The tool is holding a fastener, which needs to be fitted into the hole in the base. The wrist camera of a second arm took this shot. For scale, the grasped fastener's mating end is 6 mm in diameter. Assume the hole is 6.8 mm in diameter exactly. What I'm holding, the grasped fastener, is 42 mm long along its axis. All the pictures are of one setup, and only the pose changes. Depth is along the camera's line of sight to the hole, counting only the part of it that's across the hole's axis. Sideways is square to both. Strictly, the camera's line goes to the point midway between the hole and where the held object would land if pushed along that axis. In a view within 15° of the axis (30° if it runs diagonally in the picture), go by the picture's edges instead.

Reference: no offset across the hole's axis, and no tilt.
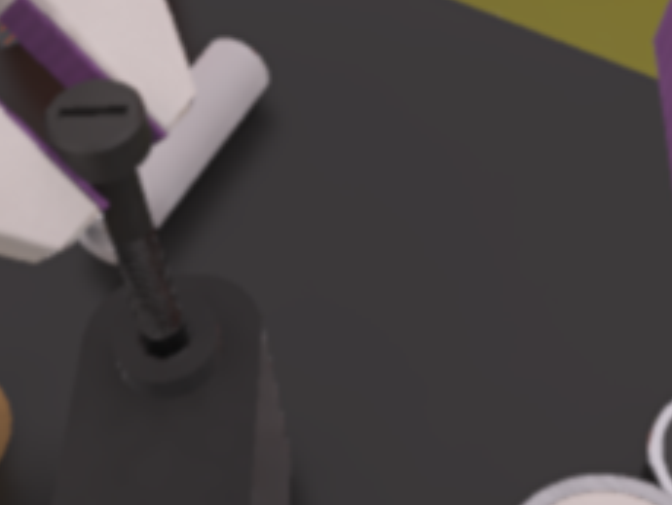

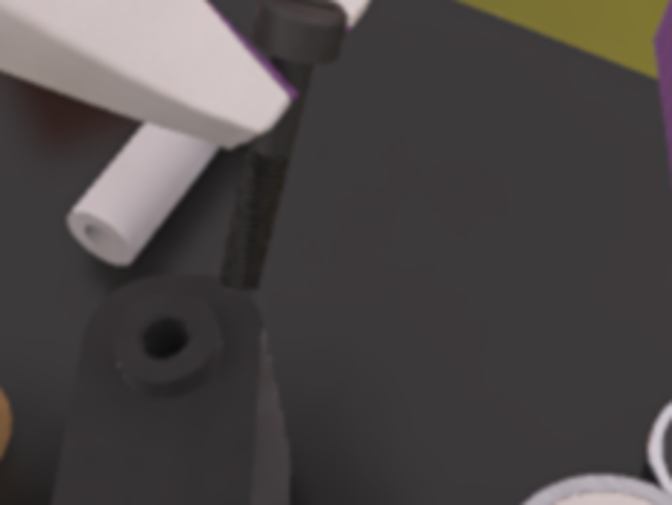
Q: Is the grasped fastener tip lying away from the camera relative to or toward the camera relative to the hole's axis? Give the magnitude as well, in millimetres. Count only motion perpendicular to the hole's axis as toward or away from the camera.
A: Away, 1 mm
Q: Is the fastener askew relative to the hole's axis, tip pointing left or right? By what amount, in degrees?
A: Left, 23°
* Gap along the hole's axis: 5 mm

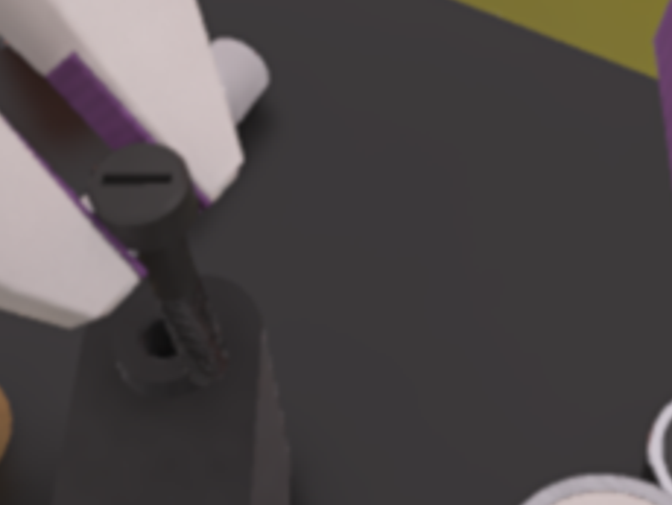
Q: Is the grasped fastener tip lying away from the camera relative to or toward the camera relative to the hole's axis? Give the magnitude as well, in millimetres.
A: Toward, 7 mm
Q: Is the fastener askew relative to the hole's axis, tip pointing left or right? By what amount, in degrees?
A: Right, 2°
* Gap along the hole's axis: 0 mm
